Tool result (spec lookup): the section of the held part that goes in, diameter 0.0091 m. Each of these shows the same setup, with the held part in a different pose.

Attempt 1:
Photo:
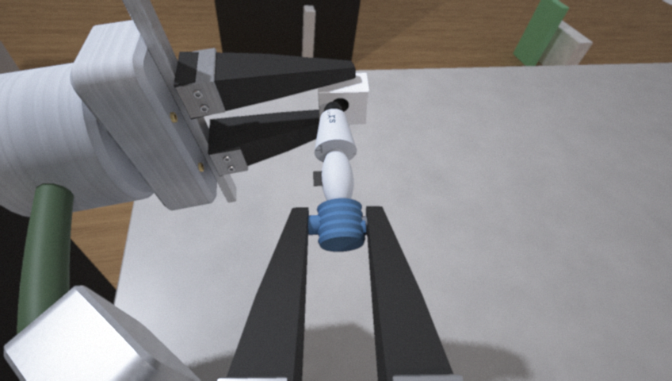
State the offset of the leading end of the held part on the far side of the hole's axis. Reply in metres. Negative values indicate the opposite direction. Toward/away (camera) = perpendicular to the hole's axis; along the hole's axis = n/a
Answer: -0.0043
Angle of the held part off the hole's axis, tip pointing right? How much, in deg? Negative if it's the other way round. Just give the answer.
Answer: -1
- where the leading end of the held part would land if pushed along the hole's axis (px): (332, 98)

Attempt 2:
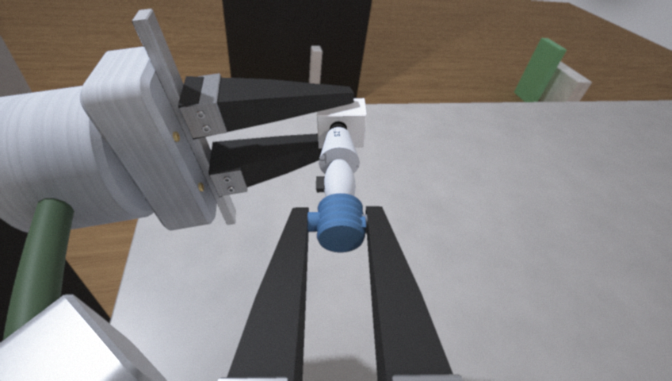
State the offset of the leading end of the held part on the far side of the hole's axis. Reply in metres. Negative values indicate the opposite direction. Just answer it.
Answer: 0.0001
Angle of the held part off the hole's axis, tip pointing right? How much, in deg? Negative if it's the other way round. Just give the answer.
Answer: 0
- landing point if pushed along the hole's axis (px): (338, 128)

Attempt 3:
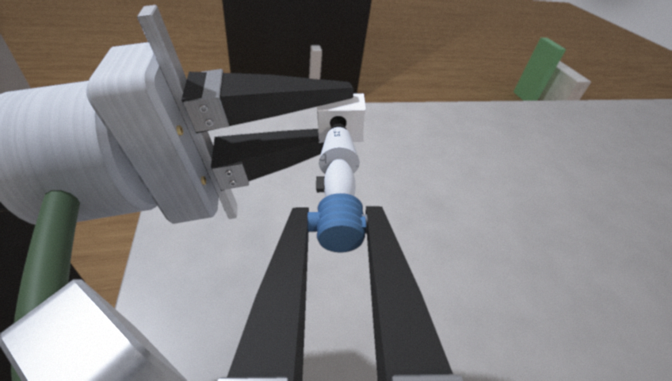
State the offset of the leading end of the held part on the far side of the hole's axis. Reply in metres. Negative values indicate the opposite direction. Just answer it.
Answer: 0.0000
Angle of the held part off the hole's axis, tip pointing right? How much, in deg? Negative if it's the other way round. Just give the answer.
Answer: 0
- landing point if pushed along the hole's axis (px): (338, 123)

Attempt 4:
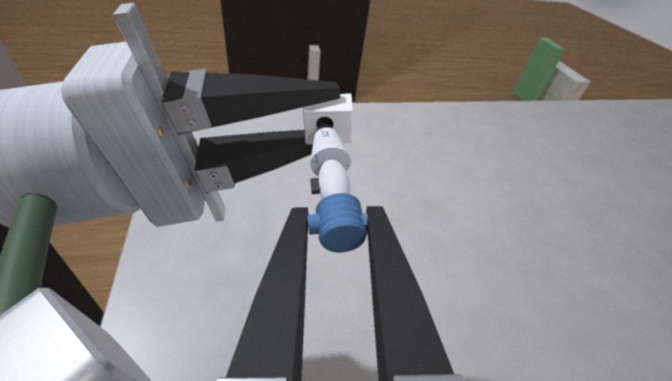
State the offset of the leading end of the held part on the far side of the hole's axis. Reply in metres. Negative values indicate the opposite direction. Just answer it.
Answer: 0.0019
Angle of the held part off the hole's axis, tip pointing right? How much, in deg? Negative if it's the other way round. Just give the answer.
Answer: -7
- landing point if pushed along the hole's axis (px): (324, 127)

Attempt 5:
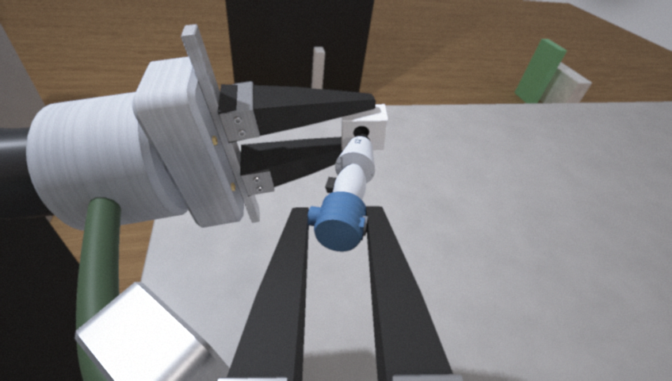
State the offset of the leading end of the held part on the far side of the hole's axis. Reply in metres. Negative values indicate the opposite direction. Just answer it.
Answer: -0.0036
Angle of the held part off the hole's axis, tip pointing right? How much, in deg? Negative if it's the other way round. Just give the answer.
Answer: 11
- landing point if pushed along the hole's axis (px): (361, 127)
